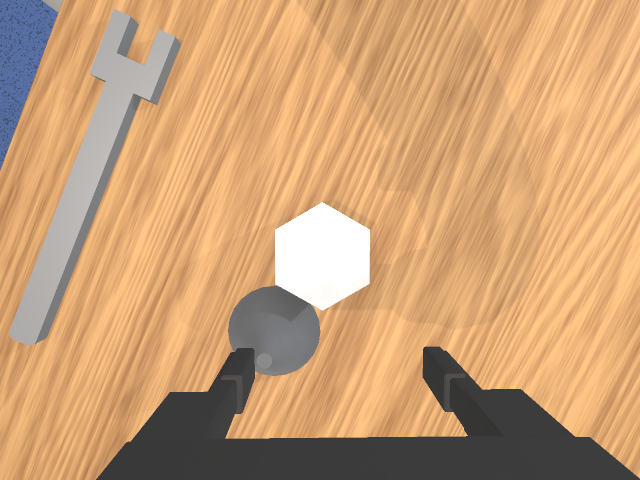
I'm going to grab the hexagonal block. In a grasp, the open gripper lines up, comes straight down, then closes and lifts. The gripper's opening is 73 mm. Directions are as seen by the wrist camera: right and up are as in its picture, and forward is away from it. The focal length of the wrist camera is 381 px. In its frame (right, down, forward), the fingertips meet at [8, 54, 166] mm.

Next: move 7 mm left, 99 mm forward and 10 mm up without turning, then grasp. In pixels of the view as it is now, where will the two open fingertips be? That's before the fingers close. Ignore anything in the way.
[268, 303] and [374, 302]

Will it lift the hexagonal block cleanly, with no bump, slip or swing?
No

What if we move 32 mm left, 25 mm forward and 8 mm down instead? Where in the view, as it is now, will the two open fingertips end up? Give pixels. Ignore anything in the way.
[198, 362] and [344, 361]

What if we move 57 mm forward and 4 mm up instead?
[271, 325] and [396, 324]
